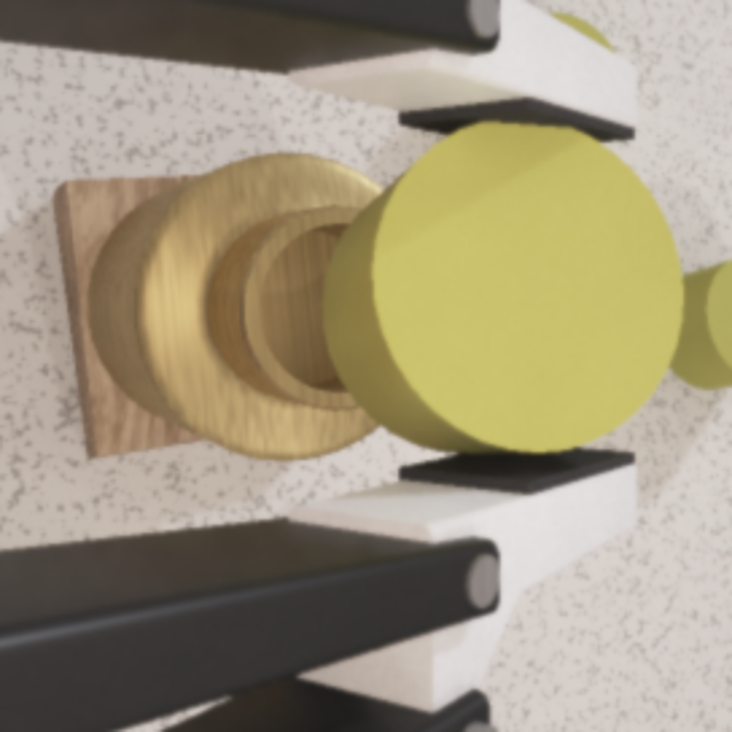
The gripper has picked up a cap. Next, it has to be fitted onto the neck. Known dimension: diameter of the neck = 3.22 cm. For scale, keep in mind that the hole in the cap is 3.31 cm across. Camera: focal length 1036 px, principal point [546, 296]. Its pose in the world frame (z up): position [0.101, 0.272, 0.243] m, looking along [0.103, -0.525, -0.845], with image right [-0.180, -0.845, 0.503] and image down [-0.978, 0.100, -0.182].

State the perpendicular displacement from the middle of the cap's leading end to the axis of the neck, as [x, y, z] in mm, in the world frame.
[0.3, 2.3, 0.1]
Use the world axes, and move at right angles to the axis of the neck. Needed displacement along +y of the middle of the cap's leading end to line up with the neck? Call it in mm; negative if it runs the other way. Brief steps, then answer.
Move down in the image ≈ 0.0 mm, along [-0.97, 0.13, -0.18]
Move farther from the camera ≈ -2.4 mm, along [-0.13, -0.99, -0.02]
y: 0.0 × 0.13 + -2.4 × -0.99 = 2.4 mm
So: 2.4
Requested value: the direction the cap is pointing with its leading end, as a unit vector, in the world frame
[0.02, -0.11, -0.99]
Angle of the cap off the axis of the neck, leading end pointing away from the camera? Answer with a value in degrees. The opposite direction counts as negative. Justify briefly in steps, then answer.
Leading end at [462, 311]
20 mm back along its center line: [523, 287]
If it were straight, that would be at [545, 314]
The difference has a component of 20.8 px closer to the camera
At about 7.74 px/mm, that's 20.8 / 7.74 = 2.7 mm
Its rear end leans asin(2.7 / 20) = 8° that way, so its leading end points farther from the camera
So: 8
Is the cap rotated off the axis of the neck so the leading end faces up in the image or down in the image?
Down
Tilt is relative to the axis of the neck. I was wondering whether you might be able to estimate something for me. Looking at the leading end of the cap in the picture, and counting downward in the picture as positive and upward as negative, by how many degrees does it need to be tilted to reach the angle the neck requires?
-8°
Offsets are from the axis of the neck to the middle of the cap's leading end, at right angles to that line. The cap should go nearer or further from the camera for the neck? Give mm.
Nearer, 2.4 mm.
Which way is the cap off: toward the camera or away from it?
Away from the camera, 2.4 mm.
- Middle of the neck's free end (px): [343, 308]
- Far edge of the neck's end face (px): [433, 310]
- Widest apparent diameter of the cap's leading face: 281 px
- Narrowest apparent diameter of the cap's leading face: 263 px
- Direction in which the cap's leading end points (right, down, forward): [-0.41, 0.15, 0.90]
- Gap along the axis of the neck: 35.7 mm
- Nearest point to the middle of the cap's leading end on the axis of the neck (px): [446, 310]
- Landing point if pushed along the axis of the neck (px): [358, 308]
